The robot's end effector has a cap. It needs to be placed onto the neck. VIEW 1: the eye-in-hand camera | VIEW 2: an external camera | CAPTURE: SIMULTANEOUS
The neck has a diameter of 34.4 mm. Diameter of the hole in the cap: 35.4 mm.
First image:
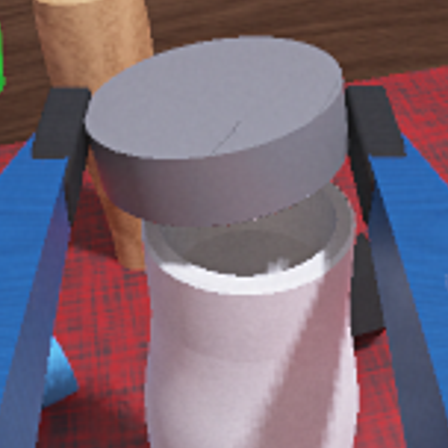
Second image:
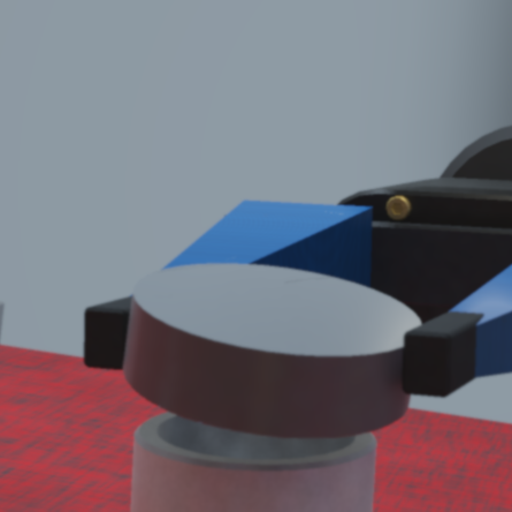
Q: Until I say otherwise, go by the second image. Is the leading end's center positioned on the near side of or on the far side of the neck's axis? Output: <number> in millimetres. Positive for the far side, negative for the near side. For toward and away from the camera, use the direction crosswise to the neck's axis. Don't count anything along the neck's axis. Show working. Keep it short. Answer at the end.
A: The second image: leading end at (268, 384), neck at (256, 432)
The first image: leading end at (223, 153), neck at (248, 215)
Let g be the gap along the axis, d the offset away from the second image's camera, and s the offset to the right in the second image
s ≈ 1.2 mm
In the second image it looks 6.6 mm out along the axis: 0.97 g + 0.26 d = 6.6
In the first image it looks 9.9 mm out along the axis: 0.78 g - 0.57 d - 0.25 s = 9.9
Solving: g = 8.5 mm, d = -6.3 mm
Final answer: -6.3
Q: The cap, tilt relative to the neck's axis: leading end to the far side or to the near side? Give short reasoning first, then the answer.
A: Leading end at (268, 384)
10 mm back along its center line: (278, 315)
If it were straight, that would be at (272, 313)
The difference has a component of 1.5 px to the near side
At about 1.37 px/mm, that's 1.5 / 1.37 = 1.1 mm
Its rear end leans asin(1.1 / 10) = 6° that way, so its leading end points to the far side
Final answer: far side
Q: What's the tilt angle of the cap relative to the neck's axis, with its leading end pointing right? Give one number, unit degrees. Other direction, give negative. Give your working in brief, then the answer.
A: Leading end at (268, 384)
10 mm back along its center line: (278, 315)
If it were straight, that would be at (272, 313)
The difference has a component of 6.3 px right
At about 7.31 px/mm, that's 6.3 / 7.31 = 0.9 mm
Its rear end leans asin(0.9 / 10) = 5° that way, so its leading end points left
Final answer: -5
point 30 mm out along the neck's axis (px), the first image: (243, 45)
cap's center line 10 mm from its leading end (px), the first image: (213, 97)
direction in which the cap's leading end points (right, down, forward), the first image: [0.18, 0.85, 0.49]
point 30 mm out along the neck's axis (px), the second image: (268, 224)
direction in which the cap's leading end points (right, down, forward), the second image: [-0.17, 0.97, 0.20]
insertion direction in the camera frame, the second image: [-0.07, 0.99, 0.10]
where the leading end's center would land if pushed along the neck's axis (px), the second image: (264, 444)
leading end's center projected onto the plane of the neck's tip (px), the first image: (225, 196)
